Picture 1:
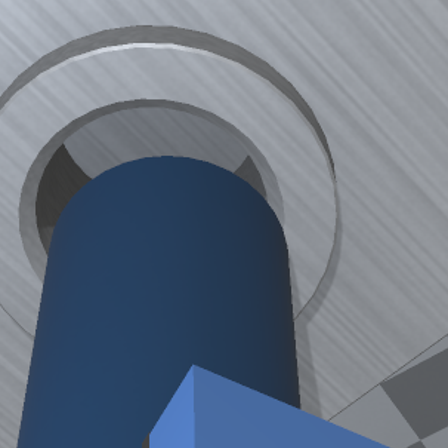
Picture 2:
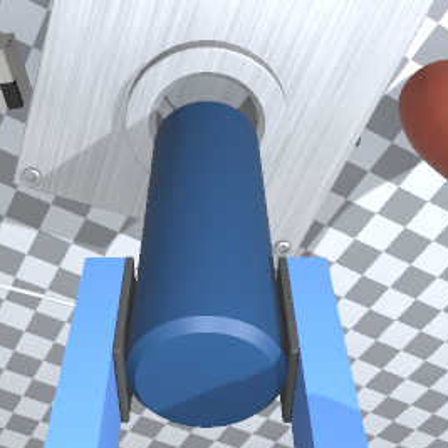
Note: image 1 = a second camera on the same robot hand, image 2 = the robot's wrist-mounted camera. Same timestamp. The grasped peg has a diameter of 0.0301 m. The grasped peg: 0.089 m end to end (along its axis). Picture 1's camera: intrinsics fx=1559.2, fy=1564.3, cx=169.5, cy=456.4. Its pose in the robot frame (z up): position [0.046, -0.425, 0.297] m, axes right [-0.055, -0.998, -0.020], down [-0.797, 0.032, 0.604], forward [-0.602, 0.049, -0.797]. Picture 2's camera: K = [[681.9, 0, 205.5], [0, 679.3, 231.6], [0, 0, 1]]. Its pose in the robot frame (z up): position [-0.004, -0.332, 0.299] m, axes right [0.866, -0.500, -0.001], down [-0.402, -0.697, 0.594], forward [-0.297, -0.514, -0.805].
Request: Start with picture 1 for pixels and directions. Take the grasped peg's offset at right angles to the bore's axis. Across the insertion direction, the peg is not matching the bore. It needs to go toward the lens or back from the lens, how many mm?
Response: Toward the lens, 1 mm.
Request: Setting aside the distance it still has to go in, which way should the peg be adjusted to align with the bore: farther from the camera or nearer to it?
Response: Nearer
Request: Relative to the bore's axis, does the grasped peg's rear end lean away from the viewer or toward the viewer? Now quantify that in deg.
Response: 0°
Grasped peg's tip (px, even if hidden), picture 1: (168, 257)
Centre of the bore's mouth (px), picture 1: (151, 223)
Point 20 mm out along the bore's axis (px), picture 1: (146, 305)
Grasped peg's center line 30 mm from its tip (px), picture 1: (163, 393)
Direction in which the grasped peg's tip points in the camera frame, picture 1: [0.02, -0.60, 0.80]
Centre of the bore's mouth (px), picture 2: (206, 126)
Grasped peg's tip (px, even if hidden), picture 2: (206, 145)
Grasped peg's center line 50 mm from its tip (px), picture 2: (206, 251)
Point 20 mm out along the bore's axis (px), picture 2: (206, 161)
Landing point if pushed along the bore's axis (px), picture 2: (206, 135)
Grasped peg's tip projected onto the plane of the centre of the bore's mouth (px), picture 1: (169, 233)
